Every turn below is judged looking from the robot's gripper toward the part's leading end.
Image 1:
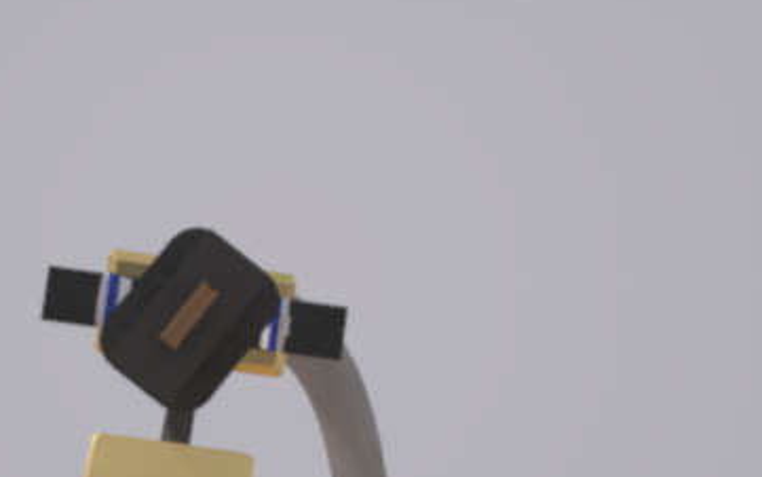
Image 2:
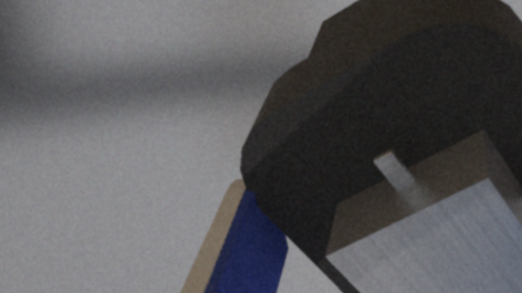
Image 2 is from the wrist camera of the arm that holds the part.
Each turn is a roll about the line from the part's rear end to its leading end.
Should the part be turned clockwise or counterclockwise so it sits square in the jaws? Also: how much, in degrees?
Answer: Clockwise, 30°
